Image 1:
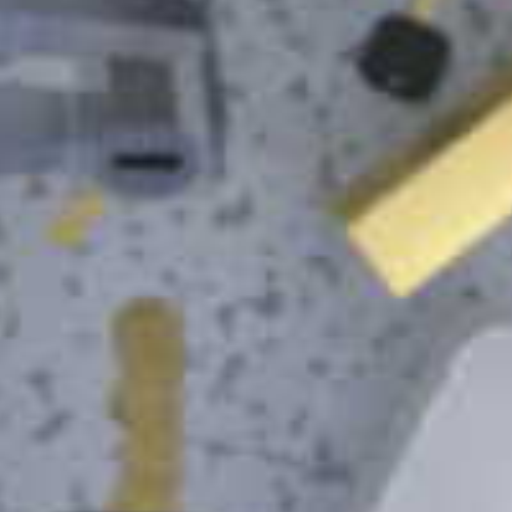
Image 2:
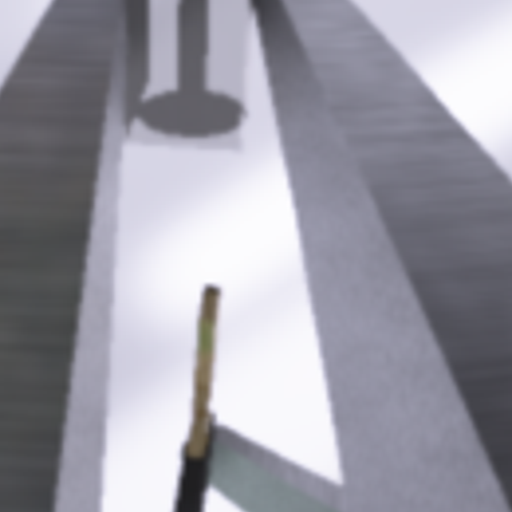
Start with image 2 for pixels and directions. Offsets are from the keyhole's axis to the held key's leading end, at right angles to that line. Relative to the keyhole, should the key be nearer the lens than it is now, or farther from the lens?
Farther
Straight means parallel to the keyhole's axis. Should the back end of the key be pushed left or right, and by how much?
Right, 2°
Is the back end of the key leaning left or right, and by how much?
Left, 2°
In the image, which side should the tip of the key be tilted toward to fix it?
Left
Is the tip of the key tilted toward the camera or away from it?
away
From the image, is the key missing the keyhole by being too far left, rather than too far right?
No
